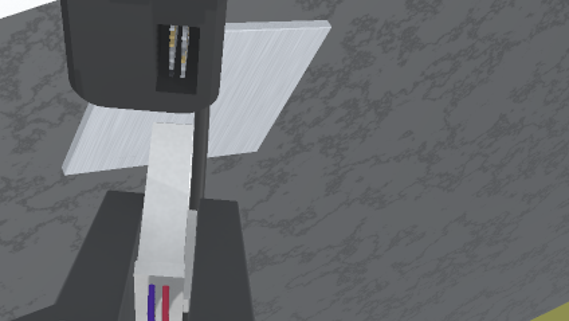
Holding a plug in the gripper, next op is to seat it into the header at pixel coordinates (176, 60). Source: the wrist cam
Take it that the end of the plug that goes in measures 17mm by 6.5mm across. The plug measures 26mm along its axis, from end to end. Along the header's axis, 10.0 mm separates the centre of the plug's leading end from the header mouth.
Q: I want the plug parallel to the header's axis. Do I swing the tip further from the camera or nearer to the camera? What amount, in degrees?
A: 1° further
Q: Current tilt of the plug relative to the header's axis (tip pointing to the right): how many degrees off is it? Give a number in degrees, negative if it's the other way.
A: -1
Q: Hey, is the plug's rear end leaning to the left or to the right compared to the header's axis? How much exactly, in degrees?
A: 1° right
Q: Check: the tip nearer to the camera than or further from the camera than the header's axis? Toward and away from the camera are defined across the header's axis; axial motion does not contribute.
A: further
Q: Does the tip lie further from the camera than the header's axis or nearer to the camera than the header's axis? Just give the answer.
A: further
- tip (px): (172, 151)
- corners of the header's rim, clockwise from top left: (155, 23), (200, 27), (196, 94), (155, 91)
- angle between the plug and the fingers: 35°
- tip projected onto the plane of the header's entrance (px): (178, 102)
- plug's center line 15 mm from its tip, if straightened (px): (163, 234)
